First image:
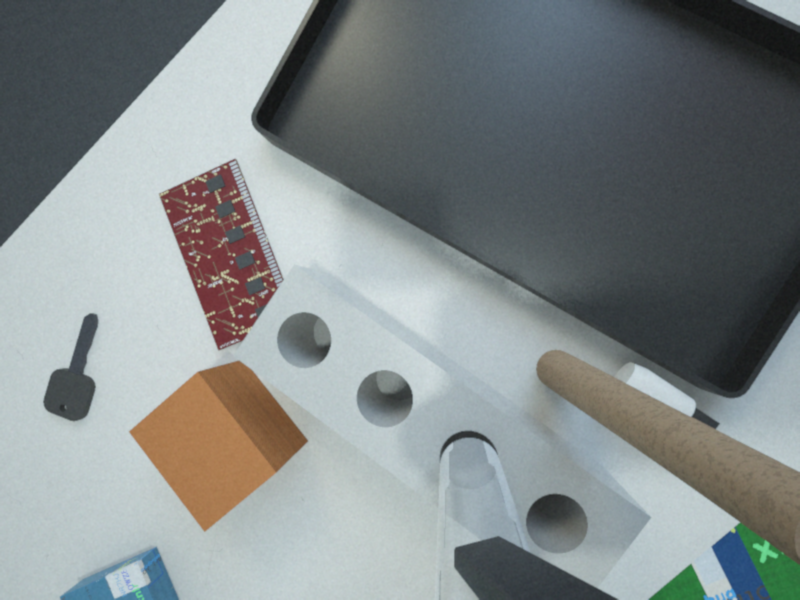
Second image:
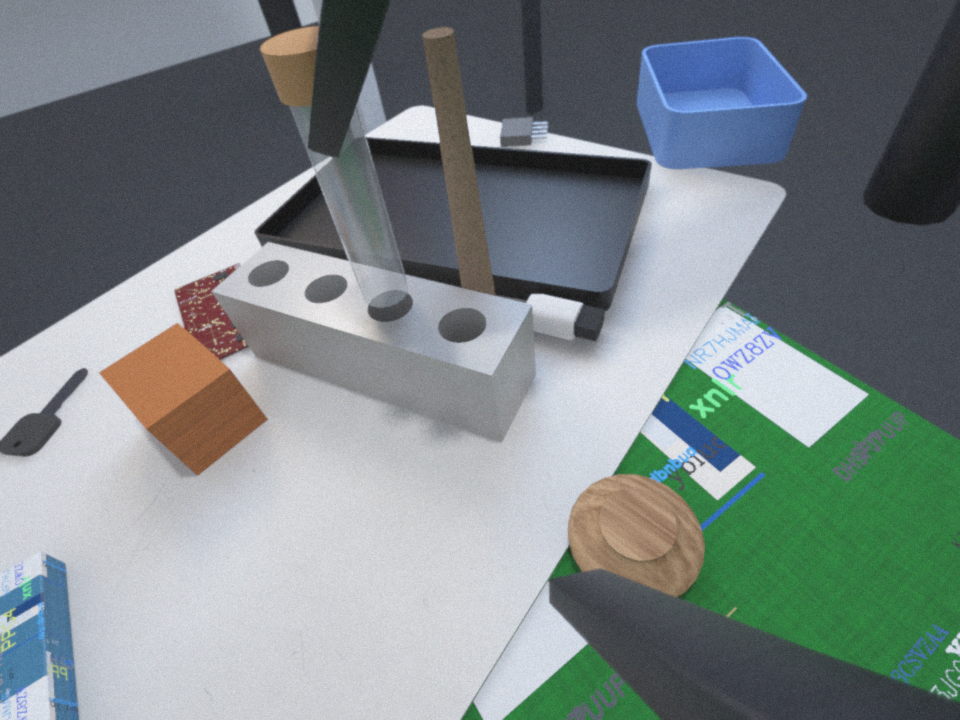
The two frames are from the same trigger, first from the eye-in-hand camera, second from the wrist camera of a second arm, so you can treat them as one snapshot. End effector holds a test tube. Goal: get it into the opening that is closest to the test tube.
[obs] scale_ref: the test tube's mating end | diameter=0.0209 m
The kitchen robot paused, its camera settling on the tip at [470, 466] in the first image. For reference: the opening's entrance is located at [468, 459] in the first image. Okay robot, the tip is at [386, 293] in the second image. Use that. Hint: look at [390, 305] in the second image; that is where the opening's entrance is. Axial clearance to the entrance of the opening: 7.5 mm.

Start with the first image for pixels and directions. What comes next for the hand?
It's lined up and straight, so slide it straight in.
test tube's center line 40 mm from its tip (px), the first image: [478, 525]
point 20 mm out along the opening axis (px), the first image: [471, 482]
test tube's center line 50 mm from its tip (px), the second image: [353, 194]
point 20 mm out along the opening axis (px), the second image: [378, 272]
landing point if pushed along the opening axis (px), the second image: [390, 305]
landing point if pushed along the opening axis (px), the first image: [469, 459]
